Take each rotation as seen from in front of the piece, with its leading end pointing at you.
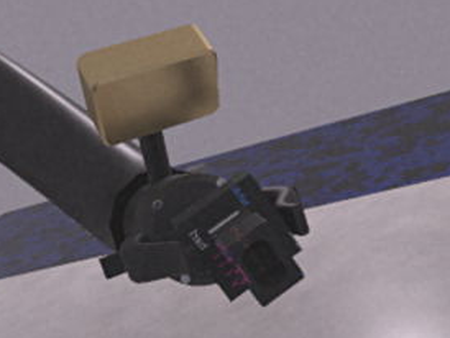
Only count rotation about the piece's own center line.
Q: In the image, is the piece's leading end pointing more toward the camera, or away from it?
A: toward
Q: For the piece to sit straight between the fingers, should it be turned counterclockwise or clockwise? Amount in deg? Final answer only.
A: 17° clockwise
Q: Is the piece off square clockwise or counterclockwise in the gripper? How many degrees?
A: 17° counterclockwise
